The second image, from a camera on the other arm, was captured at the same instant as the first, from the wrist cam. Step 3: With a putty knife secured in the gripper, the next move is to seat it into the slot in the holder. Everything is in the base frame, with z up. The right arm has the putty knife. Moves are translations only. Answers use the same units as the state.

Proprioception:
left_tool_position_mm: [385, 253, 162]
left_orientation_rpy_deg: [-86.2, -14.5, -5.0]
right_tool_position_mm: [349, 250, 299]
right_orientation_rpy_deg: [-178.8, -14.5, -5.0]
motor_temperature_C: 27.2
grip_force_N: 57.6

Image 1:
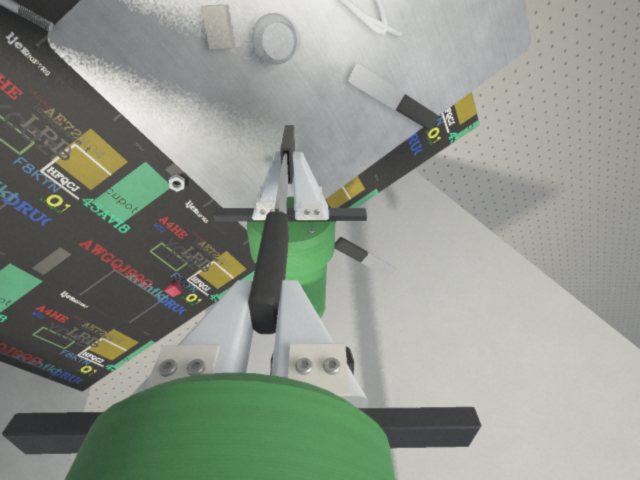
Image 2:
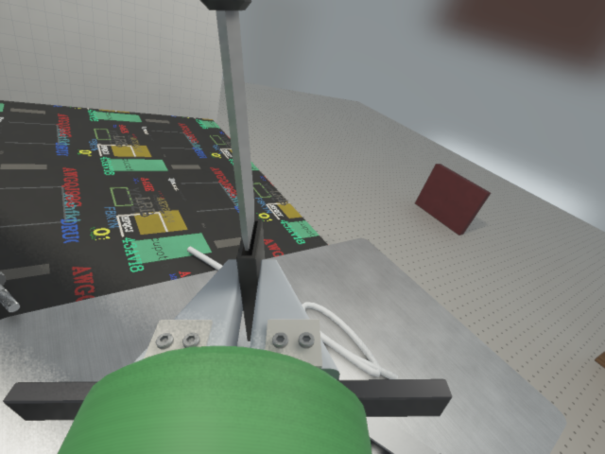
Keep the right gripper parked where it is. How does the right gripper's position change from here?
[0, 0, 0]
